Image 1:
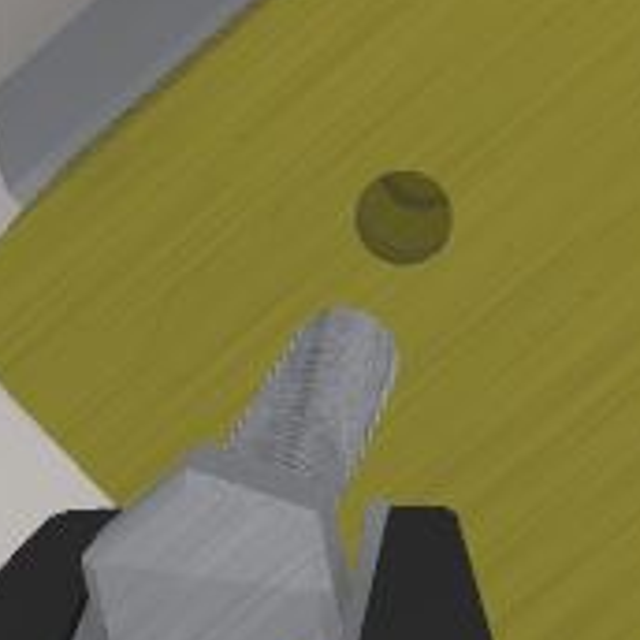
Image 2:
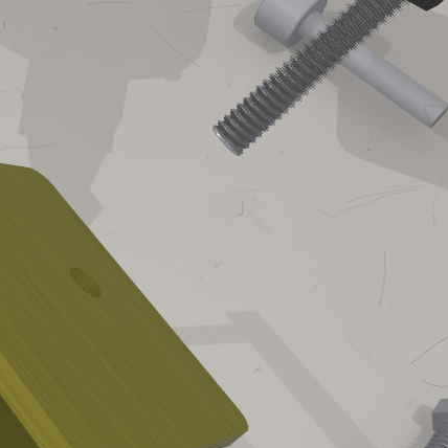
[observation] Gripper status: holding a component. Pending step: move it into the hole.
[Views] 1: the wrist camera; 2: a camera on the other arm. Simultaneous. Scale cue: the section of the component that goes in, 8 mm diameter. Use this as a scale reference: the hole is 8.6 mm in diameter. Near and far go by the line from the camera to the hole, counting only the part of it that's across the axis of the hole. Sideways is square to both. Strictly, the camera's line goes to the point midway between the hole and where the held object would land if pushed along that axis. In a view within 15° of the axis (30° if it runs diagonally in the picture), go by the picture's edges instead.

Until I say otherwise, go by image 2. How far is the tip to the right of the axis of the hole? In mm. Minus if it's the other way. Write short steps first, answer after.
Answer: Tip at (225, 141), hole at (85, 282)
Gap along the axis ≈ 39.5 mm
Pushed straight in, it lands at (88, 284)
Its miss has a component of 3.7 px to the right
Scale that way ≈ 4.71 px/mm
Offset = 3.7 / 4.71 = 0.8 mm
=> 0.8
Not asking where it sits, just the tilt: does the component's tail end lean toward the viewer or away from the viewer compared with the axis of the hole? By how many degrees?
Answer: away, 3 deg
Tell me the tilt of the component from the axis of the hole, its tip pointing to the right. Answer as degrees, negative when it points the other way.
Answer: -4
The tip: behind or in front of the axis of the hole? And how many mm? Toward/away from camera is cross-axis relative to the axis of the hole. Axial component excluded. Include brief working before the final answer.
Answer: Image 2: tip at (225, 141), hole at (85, 282)
Image 1: tip at (344, 359), hole at (403, 218)
Let g be the gap along the axis, d the offset away from image 2's camera, and s the offset to the right in image 2
s ≈ 0.8 mm
In image 2 it looks 37.1 mm out along the axis: 0.93 g + 0.36 d = 37.1
In image 1 it looks -0.4 mm across the axis (right is positive): -0.99 d + 0.13 s = -0.4
Solving: g = 39.7 mm, d = 0.5 mm
=> behind, 0.5 mm
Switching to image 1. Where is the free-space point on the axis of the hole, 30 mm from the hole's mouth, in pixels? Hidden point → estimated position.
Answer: (362, 329)
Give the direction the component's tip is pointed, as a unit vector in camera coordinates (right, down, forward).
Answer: [0.00, -0.04, 1.00]
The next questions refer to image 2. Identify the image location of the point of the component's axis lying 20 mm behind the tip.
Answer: (312, 62)
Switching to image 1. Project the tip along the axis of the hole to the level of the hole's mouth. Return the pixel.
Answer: (402, 207)
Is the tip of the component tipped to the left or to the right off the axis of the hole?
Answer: right
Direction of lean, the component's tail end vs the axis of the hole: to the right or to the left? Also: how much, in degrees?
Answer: left, 2 deg
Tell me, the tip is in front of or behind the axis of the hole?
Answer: in front
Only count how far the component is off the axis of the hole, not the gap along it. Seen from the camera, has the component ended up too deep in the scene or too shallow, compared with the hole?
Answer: Too shallow
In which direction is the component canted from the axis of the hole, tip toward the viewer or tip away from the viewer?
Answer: away
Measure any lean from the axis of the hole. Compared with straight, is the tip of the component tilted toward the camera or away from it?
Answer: The tip is tilted 5° away from the camera.
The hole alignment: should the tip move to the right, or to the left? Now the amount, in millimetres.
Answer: right, 0.4 mm
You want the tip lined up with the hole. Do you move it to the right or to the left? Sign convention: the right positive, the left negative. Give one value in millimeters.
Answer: 0.4
